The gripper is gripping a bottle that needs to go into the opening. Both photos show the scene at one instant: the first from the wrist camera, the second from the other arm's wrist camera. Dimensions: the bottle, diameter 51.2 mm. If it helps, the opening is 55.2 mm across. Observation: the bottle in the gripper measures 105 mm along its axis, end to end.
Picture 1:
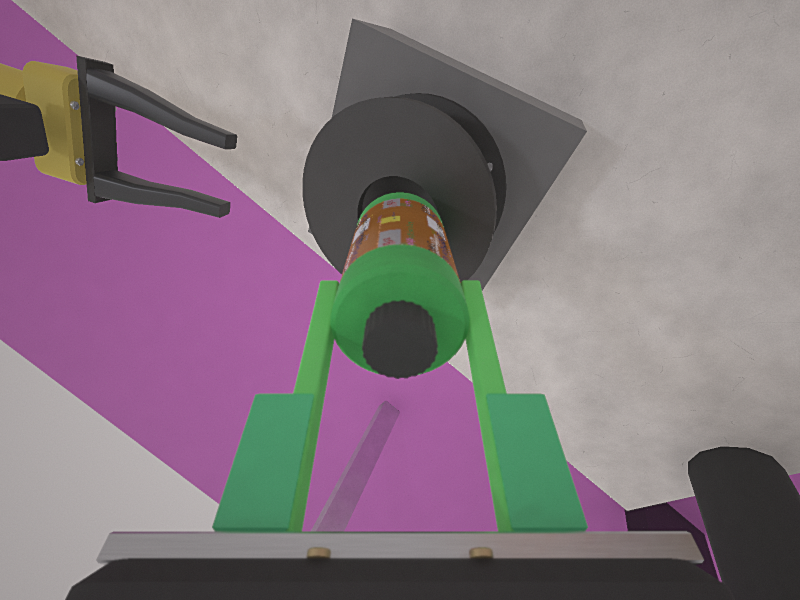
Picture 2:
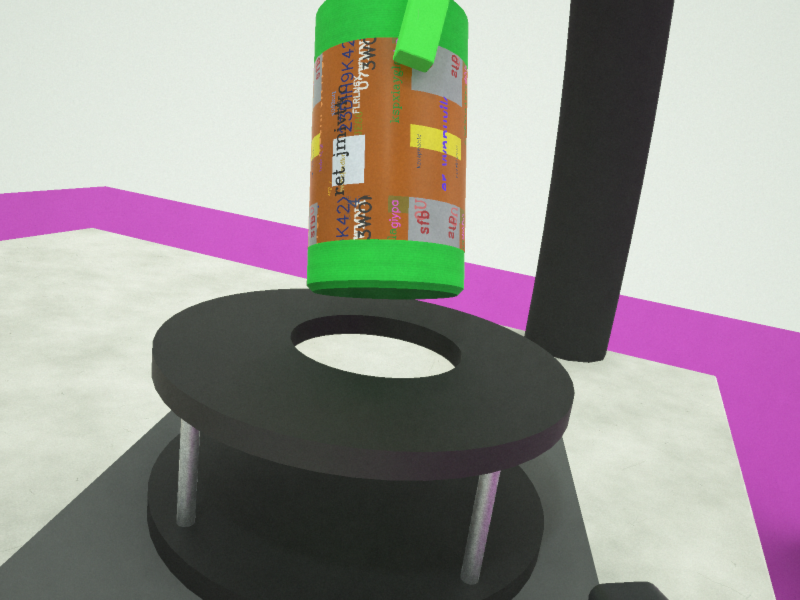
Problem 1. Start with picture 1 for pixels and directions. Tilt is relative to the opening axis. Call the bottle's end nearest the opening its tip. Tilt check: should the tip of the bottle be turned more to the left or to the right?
right
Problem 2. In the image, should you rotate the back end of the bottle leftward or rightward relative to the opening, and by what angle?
Leftward, 21°
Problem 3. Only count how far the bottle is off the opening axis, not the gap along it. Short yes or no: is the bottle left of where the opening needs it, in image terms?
No
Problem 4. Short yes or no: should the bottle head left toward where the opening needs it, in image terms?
Yes
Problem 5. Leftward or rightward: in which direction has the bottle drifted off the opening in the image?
Rightward
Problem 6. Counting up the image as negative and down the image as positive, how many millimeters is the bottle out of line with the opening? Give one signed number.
+2.5 mm
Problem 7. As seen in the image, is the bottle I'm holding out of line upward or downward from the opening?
downward
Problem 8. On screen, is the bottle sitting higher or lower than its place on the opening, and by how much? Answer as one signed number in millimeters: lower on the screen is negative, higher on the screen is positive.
-2.5 mm
